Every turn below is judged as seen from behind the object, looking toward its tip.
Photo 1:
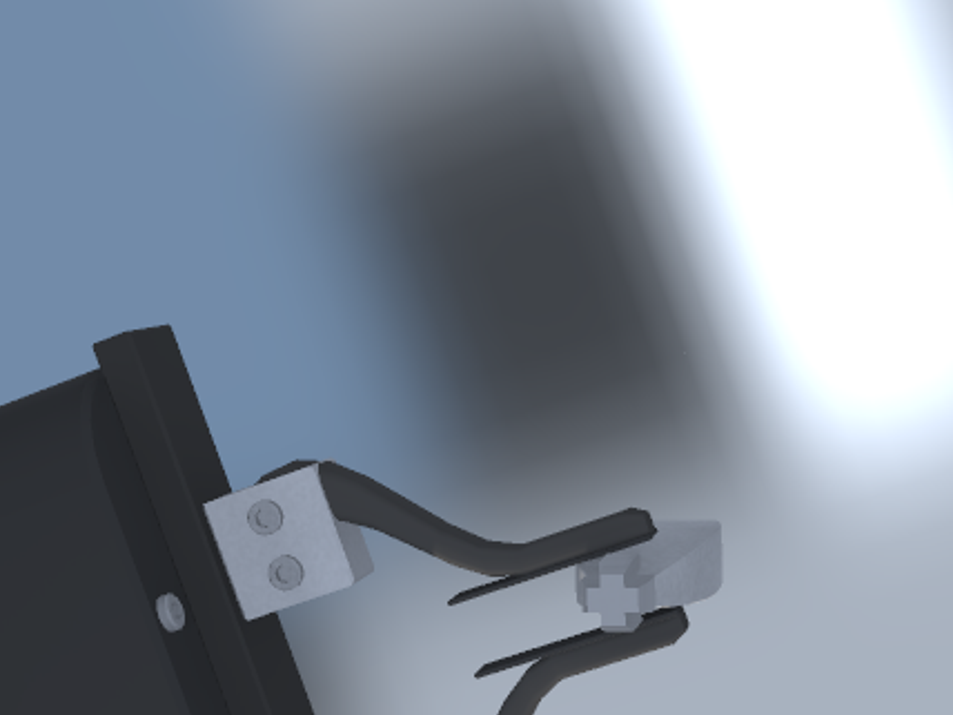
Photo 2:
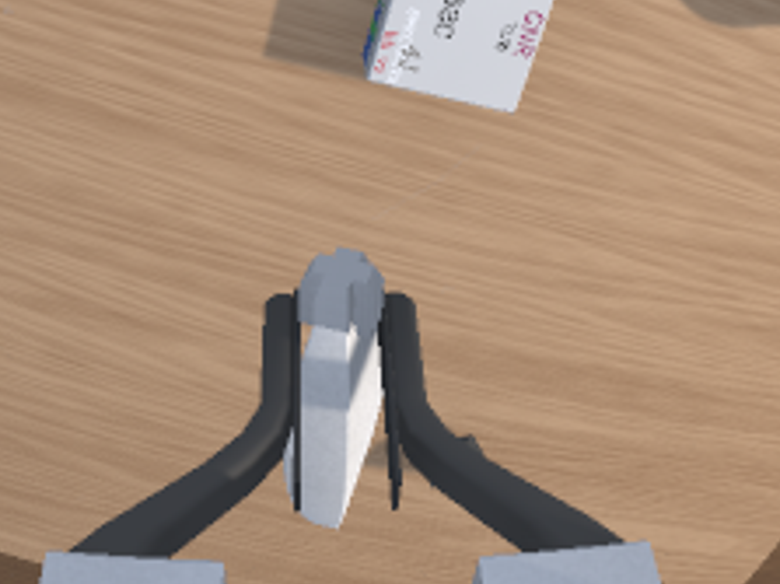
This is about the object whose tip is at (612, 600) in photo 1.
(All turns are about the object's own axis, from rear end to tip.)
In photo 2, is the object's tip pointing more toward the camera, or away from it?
toward
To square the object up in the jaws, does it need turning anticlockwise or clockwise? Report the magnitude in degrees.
clockwise, 18 degrees
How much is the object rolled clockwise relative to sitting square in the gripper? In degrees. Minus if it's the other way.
-18
